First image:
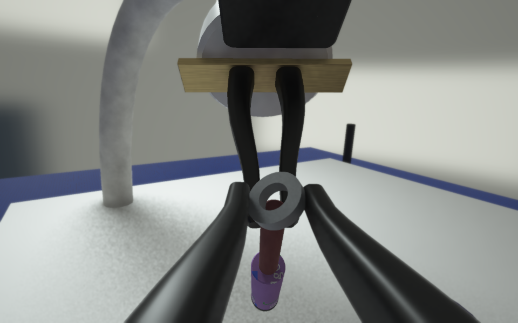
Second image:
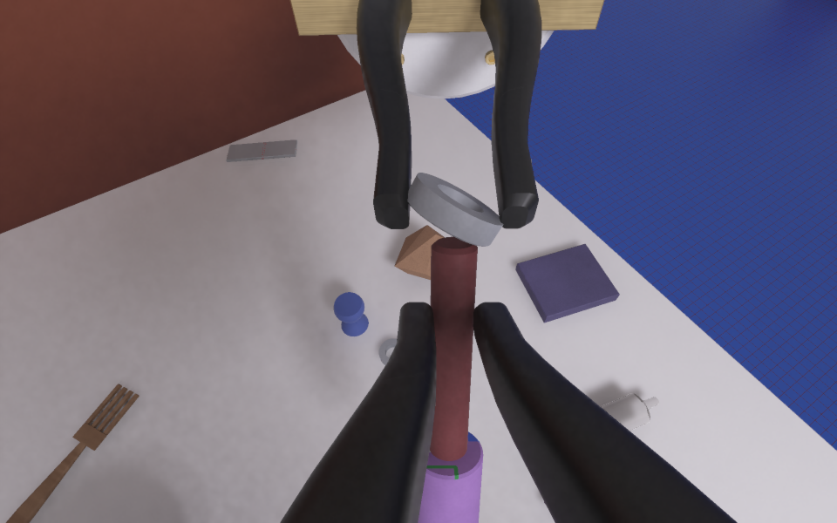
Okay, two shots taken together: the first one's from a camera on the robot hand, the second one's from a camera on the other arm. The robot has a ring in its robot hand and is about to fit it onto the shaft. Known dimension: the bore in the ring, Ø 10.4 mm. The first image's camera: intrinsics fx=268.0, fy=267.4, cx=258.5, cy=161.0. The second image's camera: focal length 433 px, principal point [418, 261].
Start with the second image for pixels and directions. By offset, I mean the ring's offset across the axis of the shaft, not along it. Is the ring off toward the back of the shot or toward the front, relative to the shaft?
Toward the back

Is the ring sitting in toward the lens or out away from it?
out

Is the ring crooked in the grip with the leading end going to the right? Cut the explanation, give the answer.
no

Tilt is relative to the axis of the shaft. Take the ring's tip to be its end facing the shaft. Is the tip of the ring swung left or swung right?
It's swung left.

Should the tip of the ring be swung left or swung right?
It should be swung right.

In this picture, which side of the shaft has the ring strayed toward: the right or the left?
It has strayed toward the left.

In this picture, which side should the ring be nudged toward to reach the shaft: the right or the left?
It should be nudged toward the right.
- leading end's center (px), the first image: [279, 203]
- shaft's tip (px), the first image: [274, 209]
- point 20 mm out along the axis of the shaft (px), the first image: [278, 173]
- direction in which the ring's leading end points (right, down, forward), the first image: [0.46, 0.60, 0.65]
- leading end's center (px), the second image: [448, 219]
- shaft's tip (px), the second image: [454, 242]
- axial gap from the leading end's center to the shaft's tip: 5 mm
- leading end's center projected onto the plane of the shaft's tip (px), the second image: [447, 241]
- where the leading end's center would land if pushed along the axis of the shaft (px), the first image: [278, 210]

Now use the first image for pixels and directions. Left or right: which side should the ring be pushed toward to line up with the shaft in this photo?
left

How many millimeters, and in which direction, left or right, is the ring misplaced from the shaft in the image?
1 mm, right

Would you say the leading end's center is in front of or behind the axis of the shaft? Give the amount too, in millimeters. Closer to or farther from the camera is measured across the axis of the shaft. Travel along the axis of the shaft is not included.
0 mm

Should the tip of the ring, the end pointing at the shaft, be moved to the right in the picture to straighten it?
No

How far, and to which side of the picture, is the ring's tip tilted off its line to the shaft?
28° to the right
